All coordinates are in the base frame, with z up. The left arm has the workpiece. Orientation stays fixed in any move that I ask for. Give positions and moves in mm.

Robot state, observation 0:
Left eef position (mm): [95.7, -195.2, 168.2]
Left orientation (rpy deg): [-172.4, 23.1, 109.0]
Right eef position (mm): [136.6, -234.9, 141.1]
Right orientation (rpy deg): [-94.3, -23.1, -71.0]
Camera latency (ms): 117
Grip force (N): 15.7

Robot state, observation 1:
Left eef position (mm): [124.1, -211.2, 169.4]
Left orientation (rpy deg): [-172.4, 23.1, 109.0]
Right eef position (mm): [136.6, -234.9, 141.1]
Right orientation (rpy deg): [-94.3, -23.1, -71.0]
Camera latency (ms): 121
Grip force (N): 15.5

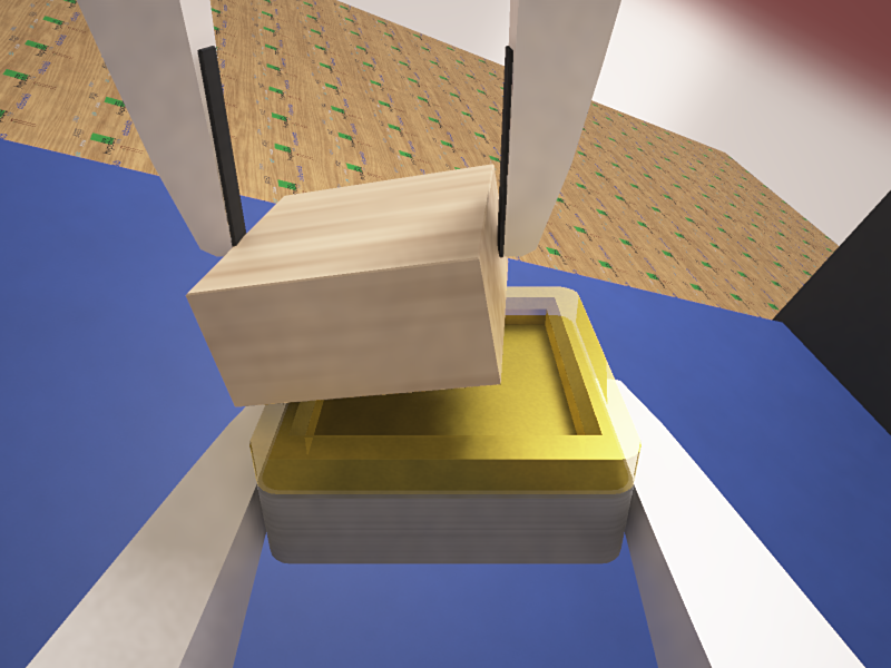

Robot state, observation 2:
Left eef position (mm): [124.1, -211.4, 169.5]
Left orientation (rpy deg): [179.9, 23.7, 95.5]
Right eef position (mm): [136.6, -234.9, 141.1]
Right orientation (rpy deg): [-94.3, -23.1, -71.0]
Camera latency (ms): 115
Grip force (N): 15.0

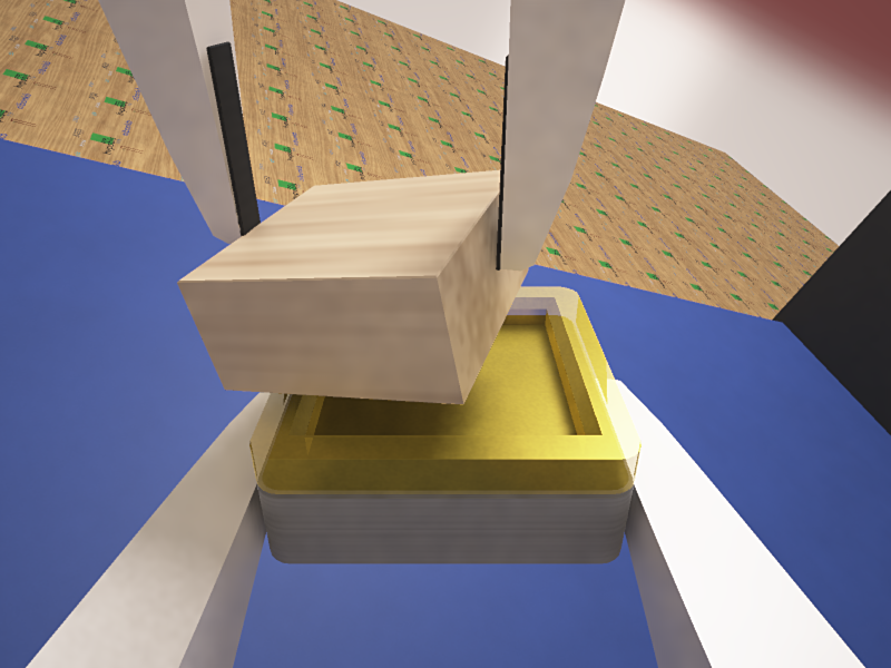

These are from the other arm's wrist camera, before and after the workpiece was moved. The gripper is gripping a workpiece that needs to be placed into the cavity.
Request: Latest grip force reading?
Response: 15.0 N
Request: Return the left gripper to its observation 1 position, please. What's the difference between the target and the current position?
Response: [0.0, 0.2, -0.1]
